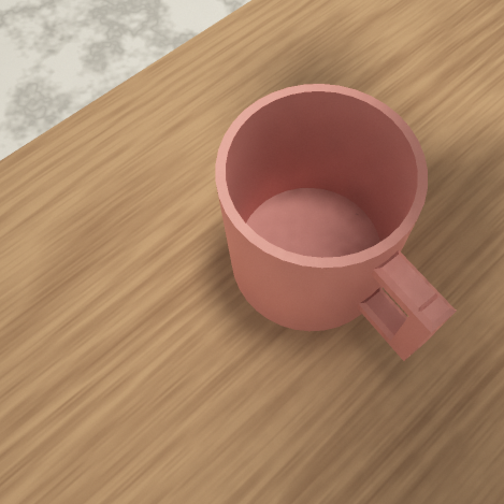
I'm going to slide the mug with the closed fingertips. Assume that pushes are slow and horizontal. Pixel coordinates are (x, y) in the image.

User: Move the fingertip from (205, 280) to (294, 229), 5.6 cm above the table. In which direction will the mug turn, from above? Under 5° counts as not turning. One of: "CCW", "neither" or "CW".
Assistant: neither
